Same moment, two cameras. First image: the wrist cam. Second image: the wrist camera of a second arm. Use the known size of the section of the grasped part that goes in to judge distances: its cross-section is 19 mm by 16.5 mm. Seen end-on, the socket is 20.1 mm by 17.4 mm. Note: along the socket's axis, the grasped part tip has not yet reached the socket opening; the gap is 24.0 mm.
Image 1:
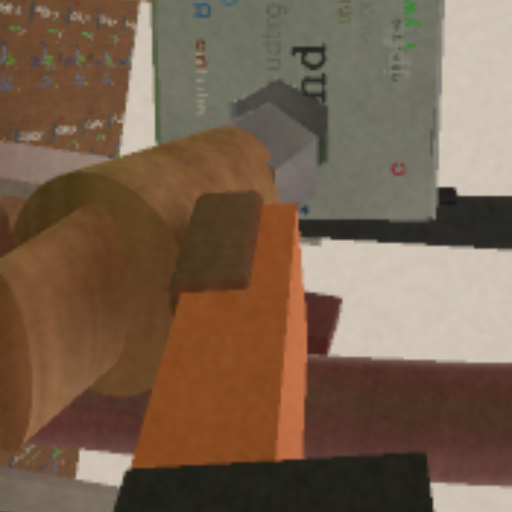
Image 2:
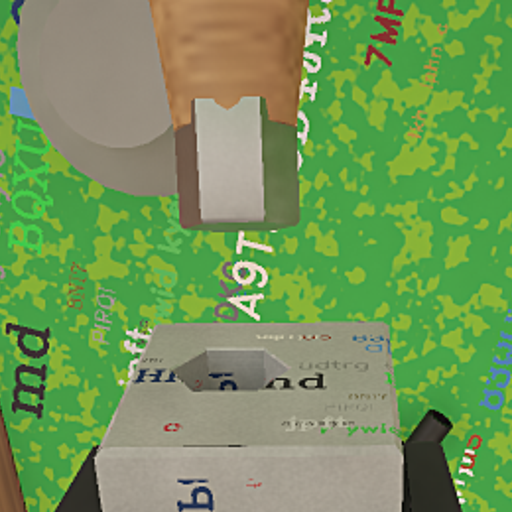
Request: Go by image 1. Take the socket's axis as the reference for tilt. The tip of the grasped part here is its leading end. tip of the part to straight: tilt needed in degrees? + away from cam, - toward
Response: +4°

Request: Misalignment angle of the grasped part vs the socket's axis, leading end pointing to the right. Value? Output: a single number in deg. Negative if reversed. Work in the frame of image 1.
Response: 20

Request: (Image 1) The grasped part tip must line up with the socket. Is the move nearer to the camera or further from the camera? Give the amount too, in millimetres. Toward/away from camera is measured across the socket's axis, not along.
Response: 3.1 mm further

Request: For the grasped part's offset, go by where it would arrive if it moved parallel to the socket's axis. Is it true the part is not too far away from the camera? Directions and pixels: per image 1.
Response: Yes

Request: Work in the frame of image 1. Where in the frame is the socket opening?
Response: (278, 133)

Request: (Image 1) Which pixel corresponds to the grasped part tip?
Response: (271, 157)

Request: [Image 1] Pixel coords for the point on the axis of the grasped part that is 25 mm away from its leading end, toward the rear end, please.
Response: (201, 209)

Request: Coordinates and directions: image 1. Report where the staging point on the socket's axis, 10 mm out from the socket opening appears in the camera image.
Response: (276, 150)

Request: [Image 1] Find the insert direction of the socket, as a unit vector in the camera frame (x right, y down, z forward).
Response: [0.00, -0.32, 0.95]

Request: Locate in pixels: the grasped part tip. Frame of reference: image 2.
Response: (240, 227)

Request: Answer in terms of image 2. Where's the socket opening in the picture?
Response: (230, 368)

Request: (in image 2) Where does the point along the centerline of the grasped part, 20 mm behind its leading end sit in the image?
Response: (233, 94)

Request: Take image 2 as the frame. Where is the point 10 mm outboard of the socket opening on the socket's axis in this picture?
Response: (226, 312)

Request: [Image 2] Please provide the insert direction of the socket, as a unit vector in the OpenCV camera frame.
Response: [0.00, 0.87, 0.49]

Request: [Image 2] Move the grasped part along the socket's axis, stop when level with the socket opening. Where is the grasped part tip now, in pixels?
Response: (248, 367)

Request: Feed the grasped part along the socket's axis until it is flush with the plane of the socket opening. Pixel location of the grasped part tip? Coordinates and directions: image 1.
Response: (277, 116)

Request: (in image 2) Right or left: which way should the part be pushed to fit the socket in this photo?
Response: It should be pushed to the left.

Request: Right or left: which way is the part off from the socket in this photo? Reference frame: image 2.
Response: It's off to the right.
